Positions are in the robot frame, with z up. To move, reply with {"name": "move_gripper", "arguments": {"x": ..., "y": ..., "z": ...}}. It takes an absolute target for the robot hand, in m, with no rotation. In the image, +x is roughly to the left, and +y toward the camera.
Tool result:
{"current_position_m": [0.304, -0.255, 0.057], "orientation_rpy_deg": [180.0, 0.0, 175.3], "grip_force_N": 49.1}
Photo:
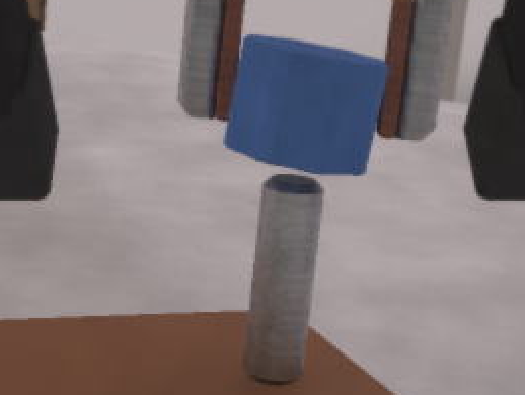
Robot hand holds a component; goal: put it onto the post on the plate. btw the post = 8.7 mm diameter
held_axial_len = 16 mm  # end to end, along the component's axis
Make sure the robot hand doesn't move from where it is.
{"name": "move_gripper", "arguments": {"x": 0.304, "y": -0.255, "z": 0.057}}
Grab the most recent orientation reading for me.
[180.0, 0.0, 175.3]
